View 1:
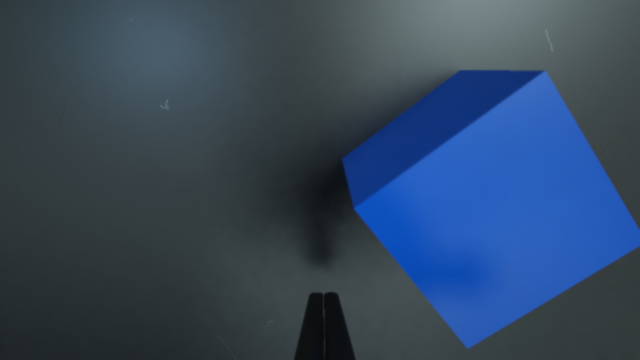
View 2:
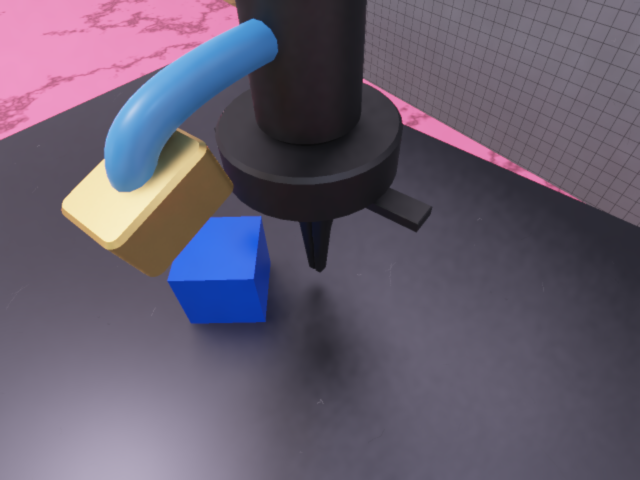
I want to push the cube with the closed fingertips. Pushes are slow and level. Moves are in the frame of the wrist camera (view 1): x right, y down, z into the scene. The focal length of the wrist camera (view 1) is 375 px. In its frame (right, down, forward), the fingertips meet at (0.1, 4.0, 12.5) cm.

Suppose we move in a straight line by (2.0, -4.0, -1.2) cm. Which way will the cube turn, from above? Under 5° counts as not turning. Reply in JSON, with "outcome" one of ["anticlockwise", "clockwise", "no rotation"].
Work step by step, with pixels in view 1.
The push goes from (323, 299) to (388, 181).
In view 1, it goes mostly up.
The center of mass is at (463, 192). Projected to the push's height, it's at (450, 180).
The push's line passes left of the center of mass.
Pushing up, left of the center of mass, turns it clockwise.
Answer: {"outcome": "clockwise"}

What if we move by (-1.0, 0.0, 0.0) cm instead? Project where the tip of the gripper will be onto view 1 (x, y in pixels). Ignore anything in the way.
(294, 299)

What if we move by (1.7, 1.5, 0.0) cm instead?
(373, 346)
